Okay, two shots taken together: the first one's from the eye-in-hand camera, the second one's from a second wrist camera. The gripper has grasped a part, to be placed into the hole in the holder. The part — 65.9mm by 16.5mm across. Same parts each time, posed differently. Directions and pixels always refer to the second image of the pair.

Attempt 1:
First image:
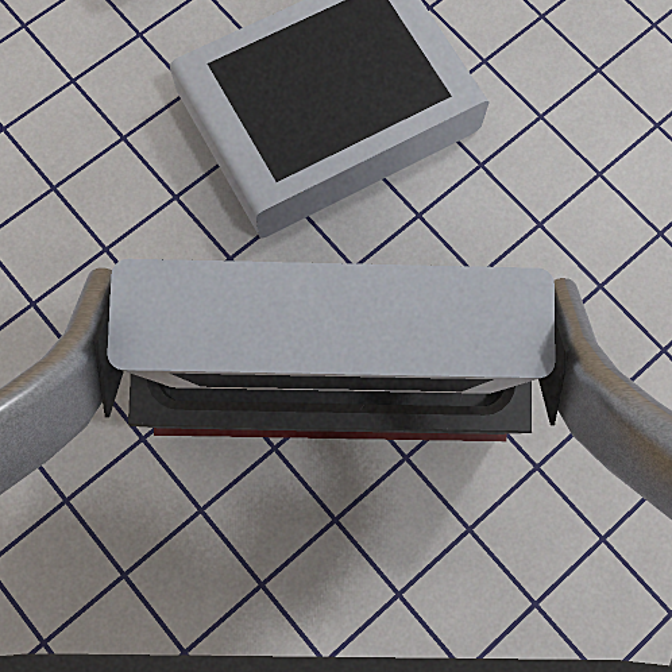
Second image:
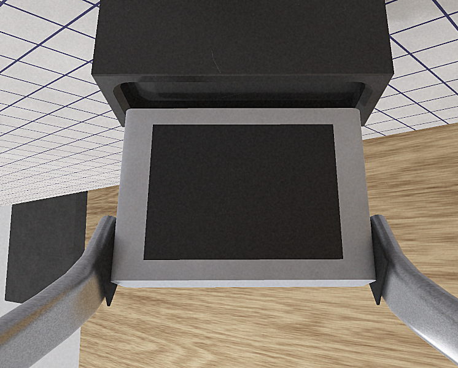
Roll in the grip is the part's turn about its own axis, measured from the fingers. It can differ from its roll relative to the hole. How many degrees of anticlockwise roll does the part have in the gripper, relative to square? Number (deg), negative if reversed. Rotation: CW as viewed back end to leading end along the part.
0.0
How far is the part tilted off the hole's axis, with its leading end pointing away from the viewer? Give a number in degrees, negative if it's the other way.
0.0

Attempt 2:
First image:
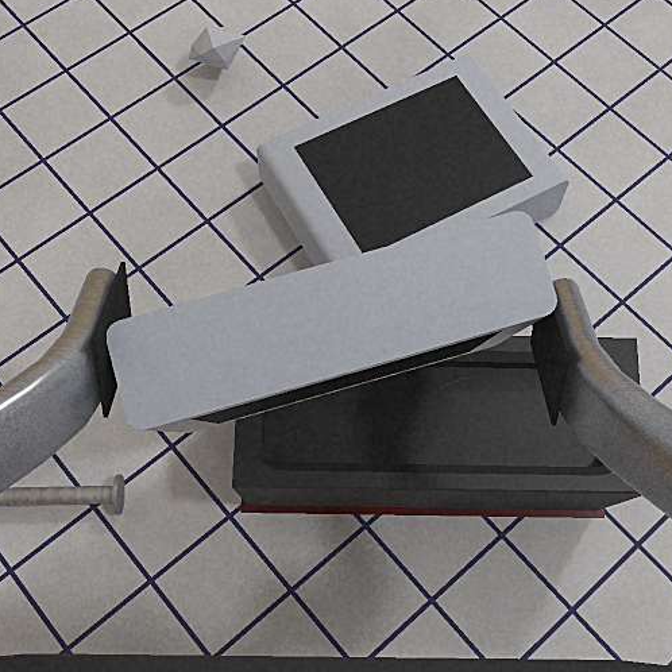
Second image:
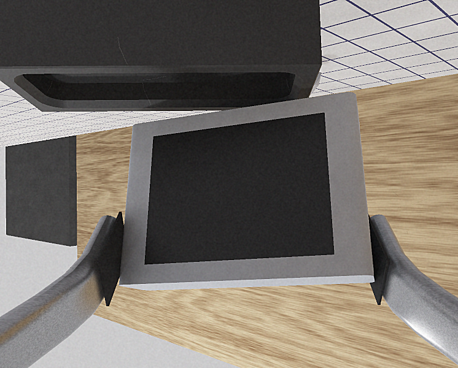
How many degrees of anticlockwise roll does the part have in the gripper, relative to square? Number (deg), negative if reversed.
17.0
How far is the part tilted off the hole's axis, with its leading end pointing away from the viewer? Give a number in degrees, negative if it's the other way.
8.7
